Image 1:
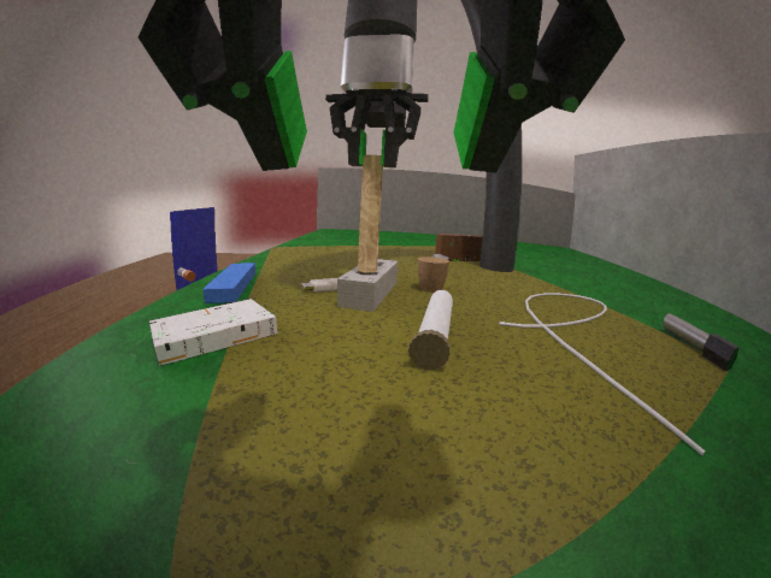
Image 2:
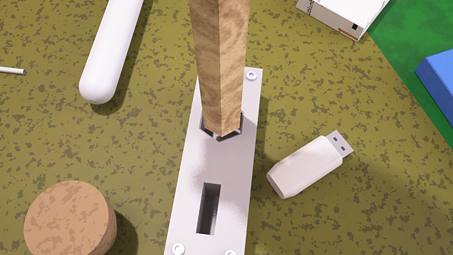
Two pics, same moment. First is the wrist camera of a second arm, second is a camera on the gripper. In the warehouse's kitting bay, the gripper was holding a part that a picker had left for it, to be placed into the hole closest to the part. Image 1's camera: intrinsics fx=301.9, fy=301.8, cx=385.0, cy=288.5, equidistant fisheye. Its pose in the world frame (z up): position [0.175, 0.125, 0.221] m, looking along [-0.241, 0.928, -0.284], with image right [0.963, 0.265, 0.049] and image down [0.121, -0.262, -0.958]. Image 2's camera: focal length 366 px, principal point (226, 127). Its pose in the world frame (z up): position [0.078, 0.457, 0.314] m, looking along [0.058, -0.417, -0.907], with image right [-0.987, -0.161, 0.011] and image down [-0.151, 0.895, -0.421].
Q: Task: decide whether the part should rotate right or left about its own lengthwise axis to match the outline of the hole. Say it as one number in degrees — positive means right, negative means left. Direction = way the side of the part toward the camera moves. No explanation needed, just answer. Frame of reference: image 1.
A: -7
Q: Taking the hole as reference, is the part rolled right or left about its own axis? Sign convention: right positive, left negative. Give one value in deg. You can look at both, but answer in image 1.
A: 7
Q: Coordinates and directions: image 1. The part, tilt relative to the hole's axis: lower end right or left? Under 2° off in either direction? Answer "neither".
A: neither
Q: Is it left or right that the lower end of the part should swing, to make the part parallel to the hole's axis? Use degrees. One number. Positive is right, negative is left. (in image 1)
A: 1
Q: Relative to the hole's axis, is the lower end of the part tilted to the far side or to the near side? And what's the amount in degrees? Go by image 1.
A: 0°
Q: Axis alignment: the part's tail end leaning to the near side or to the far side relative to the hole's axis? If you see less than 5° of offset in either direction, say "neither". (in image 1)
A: neither
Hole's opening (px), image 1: (367, 272)
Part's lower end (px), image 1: (367, 271)
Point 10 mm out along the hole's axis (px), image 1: (368, 261)
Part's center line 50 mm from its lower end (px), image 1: (370, 216)
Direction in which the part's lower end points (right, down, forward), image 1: [-0.06, 0.96, 0.28]
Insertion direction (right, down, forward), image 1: [-0.05, 0.96, 0.28]
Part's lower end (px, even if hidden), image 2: (222, 119)
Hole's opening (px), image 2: (221, 120)
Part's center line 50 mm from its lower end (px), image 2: (220, 57)
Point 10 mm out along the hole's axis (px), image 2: (221, 110)
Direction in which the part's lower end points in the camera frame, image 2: [0.00, 0.41, 0.91]
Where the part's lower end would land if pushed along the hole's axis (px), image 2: (222, 120)
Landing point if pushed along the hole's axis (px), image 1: (367, 272)
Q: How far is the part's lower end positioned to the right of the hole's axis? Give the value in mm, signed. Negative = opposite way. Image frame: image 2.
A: 0.2
